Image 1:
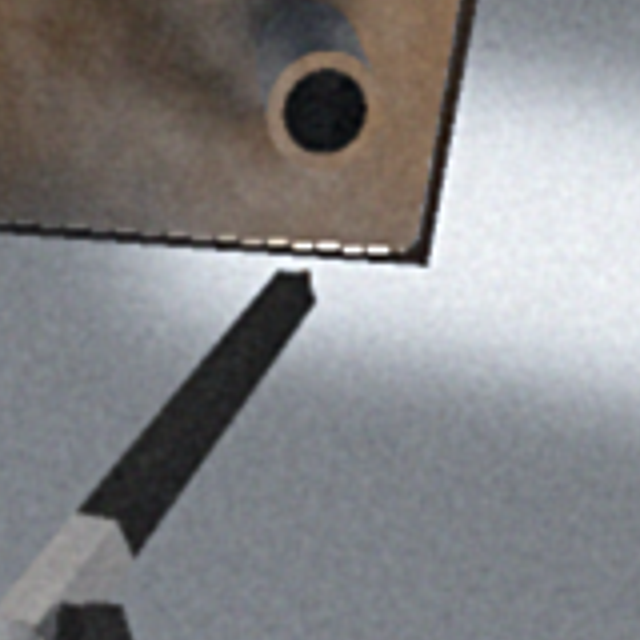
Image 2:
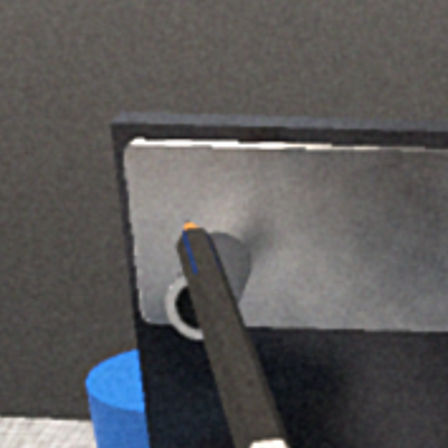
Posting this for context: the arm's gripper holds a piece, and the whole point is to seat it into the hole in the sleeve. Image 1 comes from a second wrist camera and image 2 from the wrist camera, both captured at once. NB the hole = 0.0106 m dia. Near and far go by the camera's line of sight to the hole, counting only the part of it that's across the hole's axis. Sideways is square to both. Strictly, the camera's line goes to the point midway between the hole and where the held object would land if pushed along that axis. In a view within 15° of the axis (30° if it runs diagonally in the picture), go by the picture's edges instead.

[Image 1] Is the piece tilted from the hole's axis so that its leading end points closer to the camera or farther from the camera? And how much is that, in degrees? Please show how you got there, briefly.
Leading end at x=308, y=271
50 mm back along its center line: x=214, y=392
If it were straight, that would be at x=344, y=434
The difference has a component of 68.9 px closer to the camera
At about 8.8 px/mm, that's 68.9 / 8.8 = 7.8 mm
Its rear end leans asin(7.8 / 50) = 9° that way, so its leading end points farther from the camera
So: Farther, 9°
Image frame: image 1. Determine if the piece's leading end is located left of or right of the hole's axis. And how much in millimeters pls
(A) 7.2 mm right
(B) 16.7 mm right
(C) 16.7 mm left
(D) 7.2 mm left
D
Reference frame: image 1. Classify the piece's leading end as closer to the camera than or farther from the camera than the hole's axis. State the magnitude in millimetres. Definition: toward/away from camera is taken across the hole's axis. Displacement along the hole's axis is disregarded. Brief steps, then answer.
Image 1: leading end at x=308, y=271, hole at x=324, y=112
Image 2: leading end at x=187, y=222, hole at x=200, y=307
Let g be the gap along the axis, d the offset away from image 1's camera, and s the offset to the right in image 1
s ≈ -7.2 mm
In image 1 it looks 17.7 mm out along the axis: 0.27 g + 0.96 d + 0.06 s = 17.7
In image 2 it looks -13.6 mm out along the axis: 0.39 g - 0.59 d + 0.71 s = -13.6
Solving: g = 4.8 mm, d = 17.5 mm
So: Farther, 17.5 mm
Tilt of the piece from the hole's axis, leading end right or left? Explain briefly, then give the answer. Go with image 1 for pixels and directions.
Leading end at x=308, y=271
50 mm back along its center line: x=214, y=392
If it were straight, that would be at x=344, y=434
The difference has a component of 113.3 px left
At about 9.62 px/mm, that's 113.3 / 9.62 = 11.8 mm
Its rear end leans asin(11.8 / 50) = 14° that way, so its leading end points right
So: Right
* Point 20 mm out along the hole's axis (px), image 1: x=339, y=157
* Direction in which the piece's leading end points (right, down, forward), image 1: [0.29, -0.47, 0.83]
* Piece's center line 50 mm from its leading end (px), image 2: x=223, y=328
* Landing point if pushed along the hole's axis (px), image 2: x=191, y=216
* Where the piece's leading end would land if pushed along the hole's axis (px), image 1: x=305, y=259
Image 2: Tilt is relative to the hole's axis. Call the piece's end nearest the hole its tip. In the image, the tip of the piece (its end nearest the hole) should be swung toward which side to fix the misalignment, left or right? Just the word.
right
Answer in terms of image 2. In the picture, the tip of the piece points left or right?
left
